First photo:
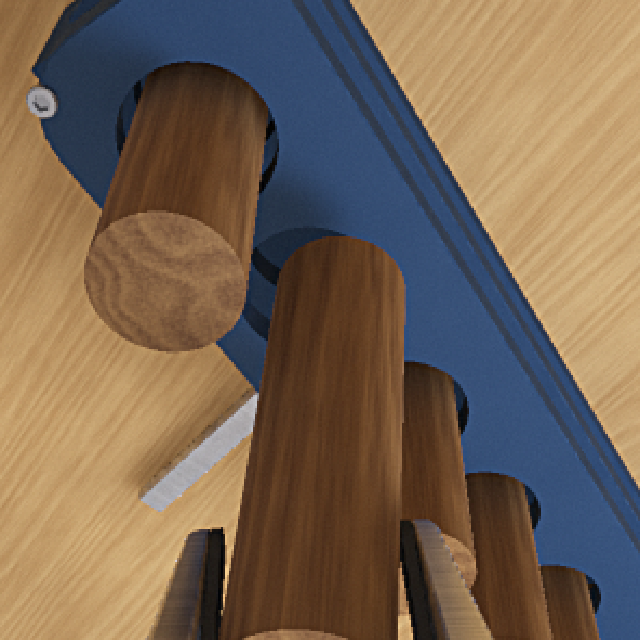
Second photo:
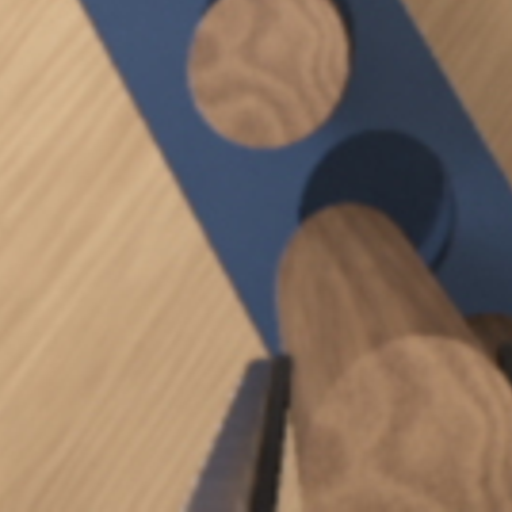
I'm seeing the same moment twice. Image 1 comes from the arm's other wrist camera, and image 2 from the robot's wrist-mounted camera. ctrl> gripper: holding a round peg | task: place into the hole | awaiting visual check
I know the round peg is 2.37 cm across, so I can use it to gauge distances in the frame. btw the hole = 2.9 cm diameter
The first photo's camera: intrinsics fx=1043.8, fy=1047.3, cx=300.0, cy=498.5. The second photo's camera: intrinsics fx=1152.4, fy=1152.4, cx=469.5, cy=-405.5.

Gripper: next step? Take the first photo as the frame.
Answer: Tilt the round peg's rear end 3 degrees to the right and 3 degrees nearer to the camera, pivoting on its tip. Move the round peg 6 mm to the left and 8 mm further from the camera. Then push it straight in.
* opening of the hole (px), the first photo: [309, 293]
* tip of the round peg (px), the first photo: [341, 292]
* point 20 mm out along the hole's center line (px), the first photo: [307, 353]
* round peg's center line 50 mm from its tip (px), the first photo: [322, 486]
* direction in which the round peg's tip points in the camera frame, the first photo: [0.08, -0.72, 0.68]
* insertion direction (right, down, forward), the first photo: [0.03, -0.69, 0.72]
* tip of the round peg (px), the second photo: [344, 281]
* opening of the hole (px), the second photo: [377, 215]
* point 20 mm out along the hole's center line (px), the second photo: [384, 243]
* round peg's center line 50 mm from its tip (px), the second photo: [378, 367]
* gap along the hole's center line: 11 mm
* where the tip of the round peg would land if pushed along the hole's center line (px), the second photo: [342, 263]
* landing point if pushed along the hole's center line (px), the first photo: [341, 259]

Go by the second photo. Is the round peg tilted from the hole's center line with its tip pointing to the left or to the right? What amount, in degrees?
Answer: left, 3 degrees

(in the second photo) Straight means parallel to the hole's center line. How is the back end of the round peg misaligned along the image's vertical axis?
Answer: Tilted up

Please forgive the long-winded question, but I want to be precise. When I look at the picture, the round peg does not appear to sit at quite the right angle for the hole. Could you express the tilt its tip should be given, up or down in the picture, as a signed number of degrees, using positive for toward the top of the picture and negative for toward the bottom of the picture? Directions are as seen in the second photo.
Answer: +3°
